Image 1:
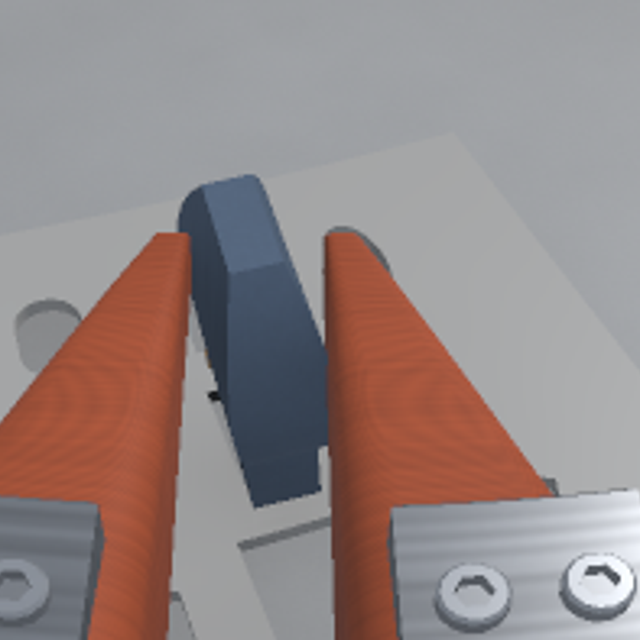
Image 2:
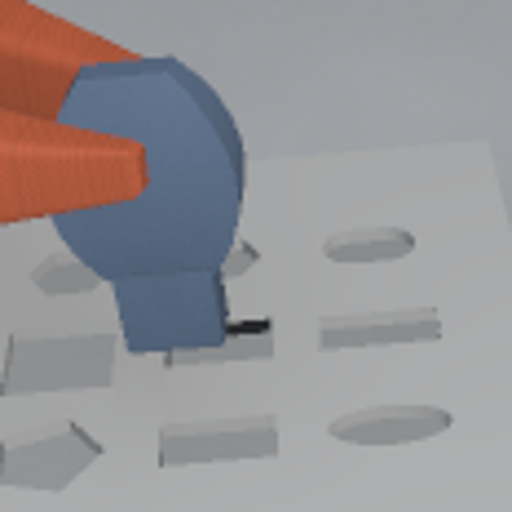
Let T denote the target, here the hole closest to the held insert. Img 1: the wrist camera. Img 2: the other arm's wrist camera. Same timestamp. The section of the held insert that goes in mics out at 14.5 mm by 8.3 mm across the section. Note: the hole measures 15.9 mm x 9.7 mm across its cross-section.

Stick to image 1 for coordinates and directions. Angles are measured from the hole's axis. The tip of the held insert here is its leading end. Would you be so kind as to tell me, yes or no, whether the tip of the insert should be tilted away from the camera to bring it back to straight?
No
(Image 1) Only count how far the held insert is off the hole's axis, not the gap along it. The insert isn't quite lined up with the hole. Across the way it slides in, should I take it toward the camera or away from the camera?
away
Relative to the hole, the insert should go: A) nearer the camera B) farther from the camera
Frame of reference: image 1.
B
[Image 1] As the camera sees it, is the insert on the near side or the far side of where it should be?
the near side
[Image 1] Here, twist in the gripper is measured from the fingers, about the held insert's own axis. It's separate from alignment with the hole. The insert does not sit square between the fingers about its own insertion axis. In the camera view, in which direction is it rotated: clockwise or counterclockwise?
Counterclockwise
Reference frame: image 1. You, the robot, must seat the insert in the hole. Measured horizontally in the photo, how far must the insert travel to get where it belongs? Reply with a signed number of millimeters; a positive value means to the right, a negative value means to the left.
-1.2 mm
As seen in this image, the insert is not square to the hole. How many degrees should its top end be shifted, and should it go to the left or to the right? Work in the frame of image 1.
3 degrees, to the right
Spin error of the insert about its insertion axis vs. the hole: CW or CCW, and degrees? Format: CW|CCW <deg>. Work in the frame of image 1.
CW 4
